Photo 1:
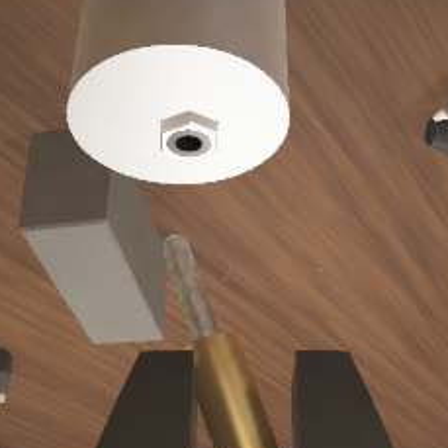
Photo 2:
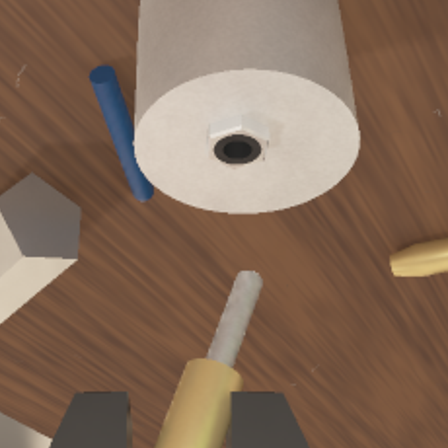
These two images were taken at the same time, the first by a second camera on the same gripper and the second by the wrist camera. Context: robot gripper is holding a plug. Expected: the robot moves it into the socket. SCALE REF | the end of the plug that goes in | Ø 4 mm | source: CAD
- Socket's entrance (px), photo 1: (188, 143)
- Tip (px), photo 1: (172, 239)
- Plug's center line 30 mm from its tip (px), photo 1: (237, 422)
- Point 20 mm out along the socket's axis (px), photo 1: (184, 246)
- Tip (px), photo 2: (251, 276)
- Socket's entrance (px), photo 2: (237, 149)
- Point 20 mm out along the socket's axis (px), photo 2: (242, 254)
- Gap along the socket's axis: 21.2 mm
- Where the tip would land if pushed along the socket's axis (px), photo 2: (245, 165)
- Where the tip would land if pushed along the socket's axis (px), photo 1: (178, 129)
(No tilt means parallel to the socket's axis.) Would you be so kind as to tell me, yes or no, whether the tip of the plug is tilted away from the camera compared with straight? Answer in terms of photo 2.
Yes
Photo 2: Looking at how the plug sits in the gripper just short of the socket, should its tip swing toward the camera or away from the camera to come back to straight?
Its tip should swing 5° toward the camera.
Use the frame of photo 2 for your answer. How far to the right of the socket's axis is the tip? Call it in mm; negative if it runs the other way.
1.2
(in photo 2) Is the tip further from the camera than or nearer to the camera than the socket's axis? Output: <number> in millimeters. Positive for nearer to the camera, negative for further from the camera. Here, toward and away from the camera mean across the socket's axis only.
-4.0
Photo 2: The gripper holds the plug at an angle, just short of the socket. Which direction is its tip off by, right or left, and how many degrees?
Right, 18 degrees
